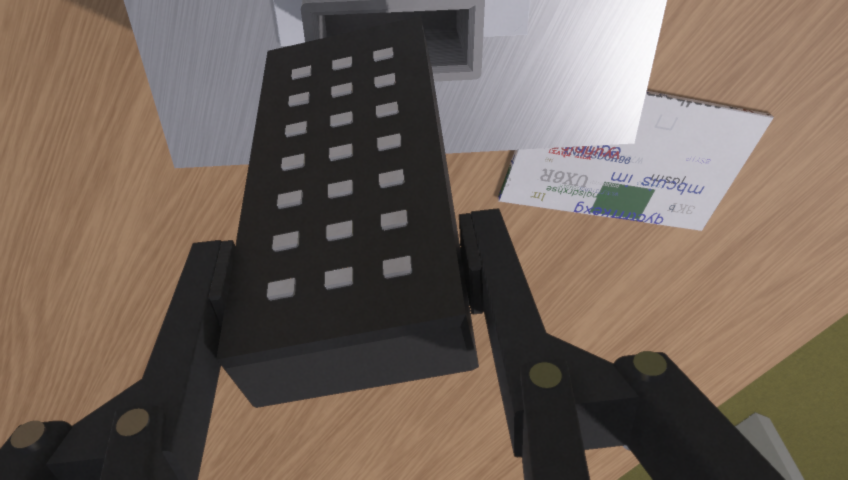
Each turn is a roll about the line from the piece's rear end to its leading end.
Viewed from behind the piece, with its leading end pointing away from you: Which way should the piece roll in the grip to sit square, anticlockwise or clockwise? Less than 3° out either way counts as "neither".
Clockwise
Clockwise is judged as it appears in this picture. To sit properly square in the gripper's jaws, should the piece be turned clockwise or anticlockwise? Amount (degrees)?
Clockwise, 7.2°
